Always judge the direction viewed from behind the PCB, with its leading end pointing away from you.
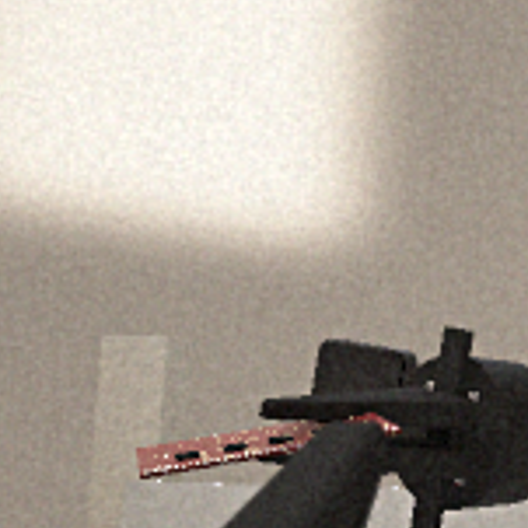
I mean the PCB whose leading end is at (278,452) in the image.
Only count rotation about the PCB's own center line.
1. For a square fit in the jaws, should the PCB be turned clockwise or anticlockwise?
anticlockwise
